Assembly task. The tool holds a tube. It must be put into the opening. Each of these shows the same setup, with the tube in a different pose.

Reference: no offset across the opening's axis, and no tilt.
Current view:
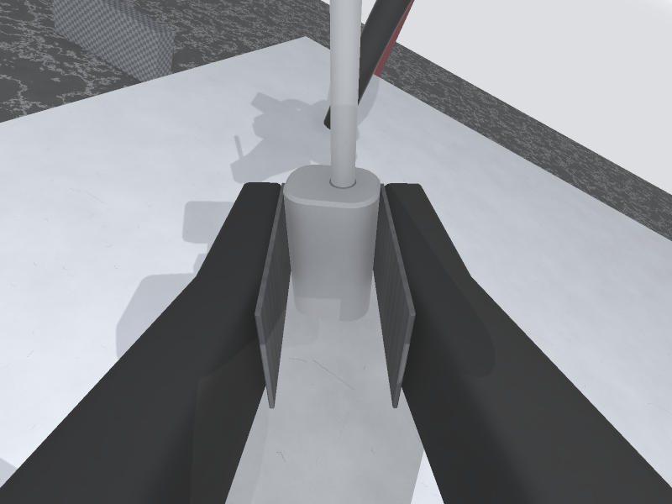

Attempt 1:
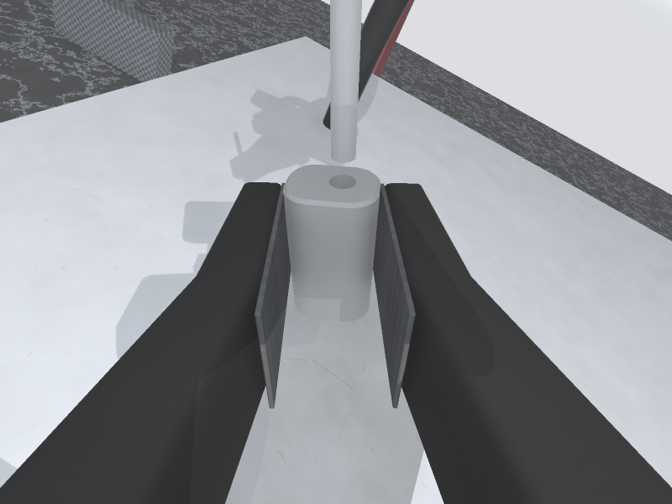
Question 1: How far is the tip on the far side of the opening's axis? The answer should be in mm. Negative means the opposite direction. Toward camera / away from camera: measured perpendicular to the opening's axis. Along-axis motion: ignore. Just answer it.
0.0

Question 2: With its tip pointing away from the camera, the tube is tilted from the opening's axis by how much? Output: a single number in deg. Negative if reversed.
0

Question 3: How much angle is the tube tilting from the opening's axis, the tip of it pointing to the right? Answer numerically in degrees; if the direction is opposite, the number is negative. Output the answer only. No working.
0

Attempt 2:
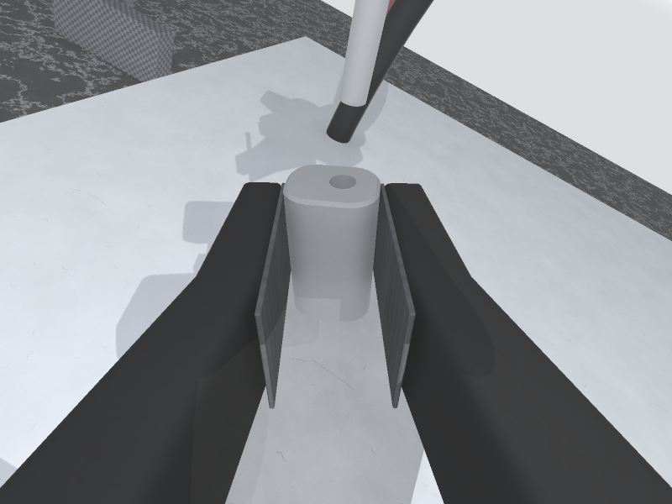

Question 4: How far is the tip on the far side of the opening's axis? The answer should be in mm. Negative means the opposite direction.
-0.7

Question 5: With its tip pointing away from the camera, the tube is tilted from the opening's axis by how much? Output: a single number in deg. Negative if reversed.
6

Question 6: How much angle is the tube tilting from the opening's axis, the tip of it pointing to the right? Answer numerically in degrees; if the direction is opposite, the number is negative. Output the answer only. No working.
-9

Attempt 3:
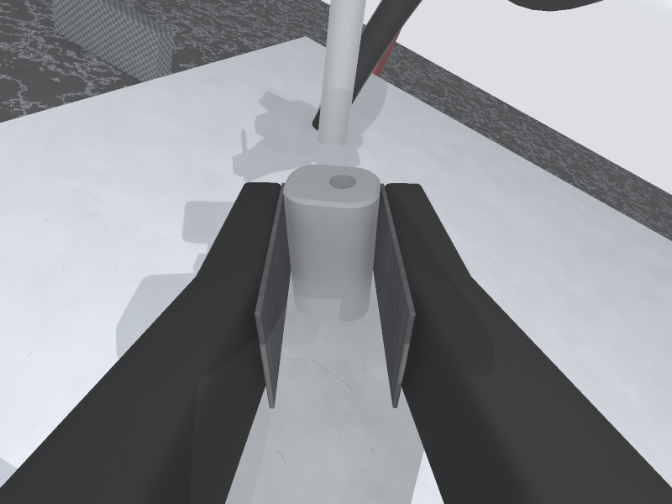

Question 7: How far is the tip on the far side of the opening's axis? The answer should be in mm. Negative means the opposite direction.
-6.6

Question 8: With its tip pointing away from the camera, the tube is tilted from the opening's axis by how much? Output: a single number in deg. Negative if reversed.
-3

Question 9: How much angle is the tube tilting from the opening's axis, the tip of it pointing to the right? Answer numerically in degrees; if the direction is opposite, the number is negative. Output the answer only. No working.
-7

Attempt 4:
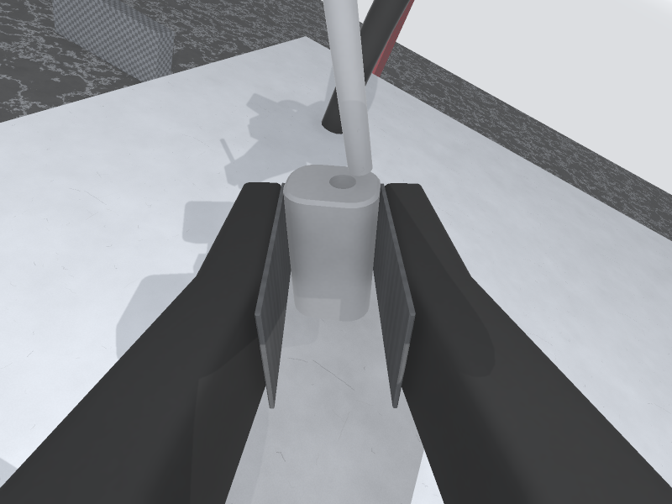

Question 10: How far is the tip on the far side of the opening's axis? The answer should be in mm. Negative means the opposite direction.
-0.1

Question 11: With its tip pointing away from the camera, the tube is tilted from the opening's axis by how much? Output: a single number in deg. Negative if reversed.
7

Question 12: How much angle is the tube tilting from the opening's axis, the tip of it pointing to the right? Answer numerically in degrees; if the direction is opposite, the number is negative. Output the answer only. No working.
8

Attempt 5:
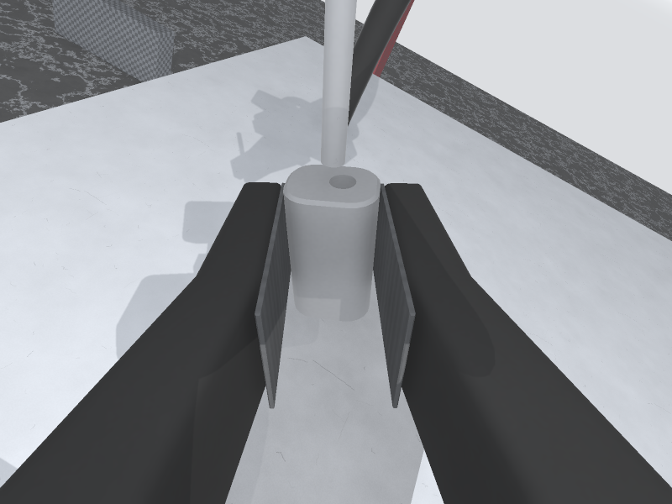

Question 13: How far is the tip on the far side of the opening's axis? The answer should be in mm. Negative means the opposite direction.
1.0

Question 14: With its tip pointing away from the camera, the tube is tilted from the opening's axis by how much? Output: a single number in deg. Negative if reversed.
-1

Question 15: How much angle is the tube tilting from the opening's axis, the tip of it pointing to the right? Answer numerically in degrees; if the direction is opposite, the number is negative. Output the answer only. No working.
-3

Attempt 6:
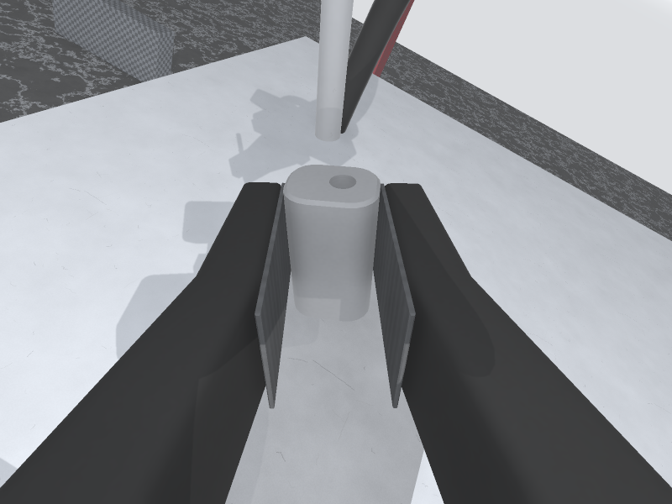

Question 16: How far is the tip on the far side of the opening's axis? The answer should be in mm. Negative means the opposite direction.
1.7

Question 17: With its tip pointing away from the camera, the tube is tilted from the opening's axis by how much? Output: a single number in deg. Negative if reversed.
5

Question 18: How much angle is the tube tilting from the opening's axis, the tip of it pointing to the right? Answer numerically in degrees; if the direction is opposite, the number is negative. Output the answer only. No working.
-4

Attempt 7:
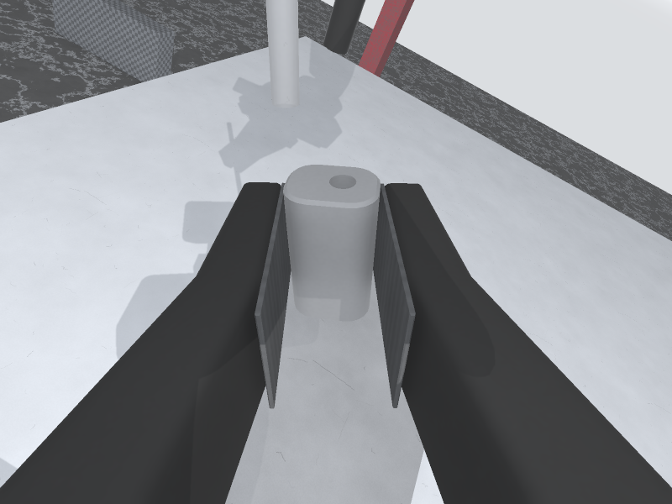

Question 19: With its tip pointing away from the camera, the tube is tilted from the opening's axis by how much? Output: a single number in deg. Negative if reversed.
-3

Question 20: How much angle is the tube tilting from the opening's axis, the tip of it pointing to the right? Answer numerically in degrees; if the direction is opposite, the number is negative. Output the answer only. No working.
-2
